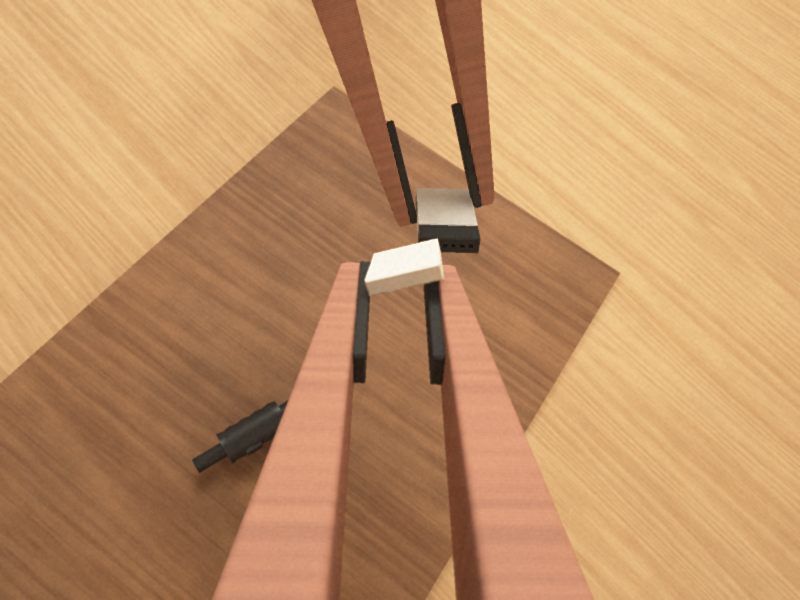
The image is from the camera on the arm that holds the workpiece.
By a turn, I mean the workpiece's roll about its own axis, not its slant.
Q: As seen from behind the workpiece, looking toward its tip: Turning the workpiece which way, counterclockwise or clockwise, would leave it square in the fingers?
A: Clockwise
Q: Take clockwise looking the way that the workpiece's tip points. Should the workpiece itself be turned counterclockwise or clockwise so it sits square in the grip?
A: Clockwise
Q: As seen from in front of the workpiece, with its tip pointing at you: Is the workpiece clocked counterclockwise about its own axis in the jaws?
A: No
